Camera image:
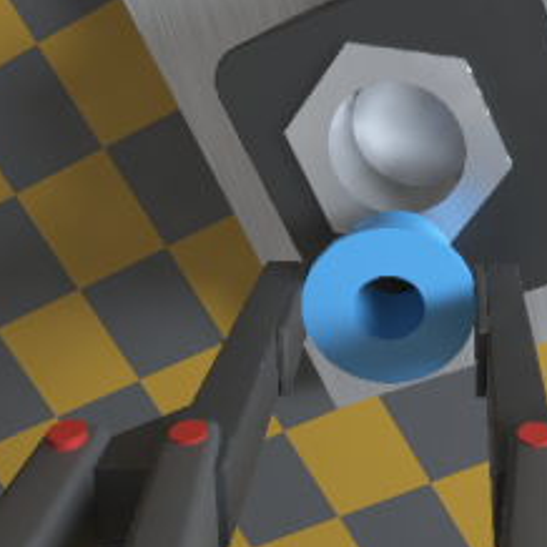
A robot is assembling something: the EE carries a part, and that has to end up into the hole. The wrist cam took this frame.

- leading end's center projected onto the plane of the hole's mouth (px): [398, 259]
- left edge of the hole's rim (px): [328, 146]
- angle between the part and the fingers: 0°
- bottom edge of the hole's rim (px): [398, 214]
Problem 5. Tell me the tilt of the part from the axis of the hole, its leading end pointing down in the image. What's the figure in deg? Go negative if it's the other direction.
-1
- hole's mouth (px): [396, 149]
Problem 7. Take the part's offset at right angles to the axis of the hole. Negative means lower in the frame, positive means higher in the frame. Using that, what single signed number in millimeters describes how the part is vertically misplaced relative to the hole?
-22.8 mm
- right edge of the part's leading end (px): [454, 263]
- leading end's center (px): [395, 264]
